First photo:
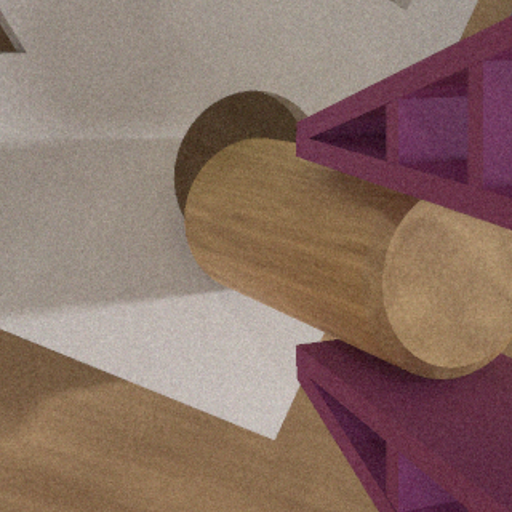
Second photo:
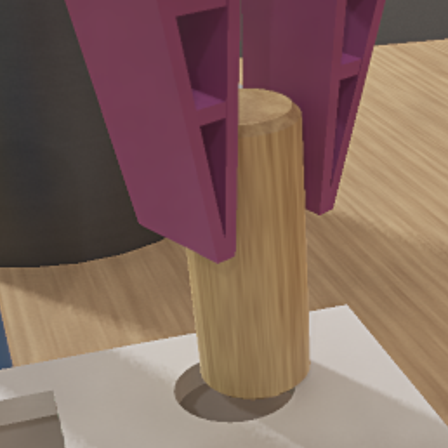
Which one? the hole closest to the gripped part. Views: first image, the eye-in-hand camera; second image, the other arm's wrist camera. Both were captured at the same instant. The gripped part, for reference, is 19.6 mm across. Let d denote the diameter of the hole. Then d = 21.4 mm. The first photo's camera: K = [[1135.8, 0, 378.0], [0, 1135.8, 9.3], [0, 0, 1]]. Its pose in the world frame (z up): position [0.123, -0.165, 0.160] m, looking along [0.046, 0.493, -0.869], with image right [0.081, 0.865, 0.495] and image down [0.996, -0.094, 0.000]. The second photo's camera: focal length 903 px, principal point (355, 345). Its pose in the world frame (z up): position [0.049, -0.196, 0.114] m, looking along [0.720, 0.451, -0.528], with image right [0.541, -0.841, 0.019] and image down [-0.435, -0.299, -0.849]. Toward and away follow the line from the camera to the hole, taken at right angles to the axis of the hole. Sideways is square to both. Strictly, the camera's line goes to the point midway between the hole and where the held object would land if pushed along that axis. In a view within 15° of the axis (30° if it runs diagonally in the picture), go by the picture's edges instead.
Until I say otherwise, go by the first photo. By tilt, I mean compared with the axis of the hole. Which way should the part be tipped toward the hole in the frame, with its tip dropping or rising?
rising

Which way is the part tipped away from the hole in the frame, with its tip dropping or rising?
dropping
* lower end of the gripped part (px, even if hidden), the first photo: (252, 212)
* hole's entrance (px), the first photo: (252, 172)
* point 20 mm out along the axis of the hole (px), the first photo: (320, 193)
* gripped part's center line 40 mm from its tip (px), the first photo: (410, 260)
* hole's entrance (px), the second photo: (235, 386)
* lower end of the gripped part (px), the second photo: (256, 371)
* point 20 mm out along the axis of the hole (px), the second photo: (229, 286)
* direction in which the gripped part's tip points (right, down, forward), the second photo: [0.00, 0.83, 0.55]
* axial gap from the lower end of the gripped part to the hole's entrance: 0 mm
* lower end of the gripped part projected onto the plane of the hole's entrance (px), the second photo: (256, 373)
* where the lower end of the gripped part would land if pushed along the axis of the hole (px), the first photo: (250, 212)
